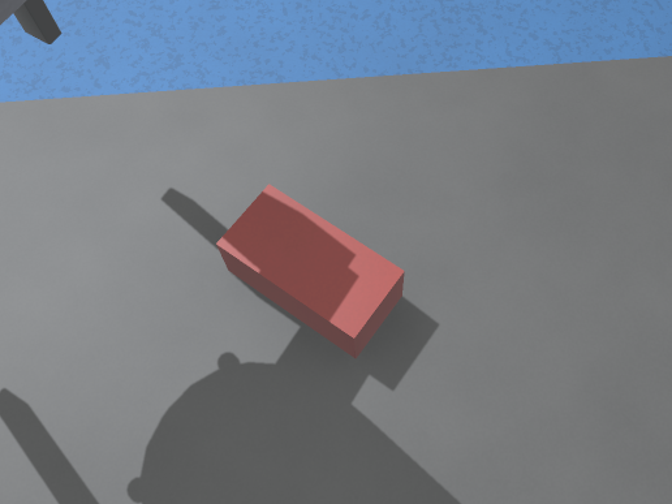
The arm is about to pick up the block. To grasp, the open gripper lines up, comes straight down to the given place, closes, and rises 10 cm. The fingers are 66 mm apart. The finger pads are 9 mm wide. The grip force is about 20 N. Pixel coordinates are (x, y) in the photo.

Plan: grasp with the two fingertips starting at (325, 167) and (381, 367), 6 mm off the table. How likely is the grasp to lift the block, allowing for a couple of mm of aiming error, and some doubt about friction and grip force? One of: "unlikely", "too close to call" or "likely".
too close to call
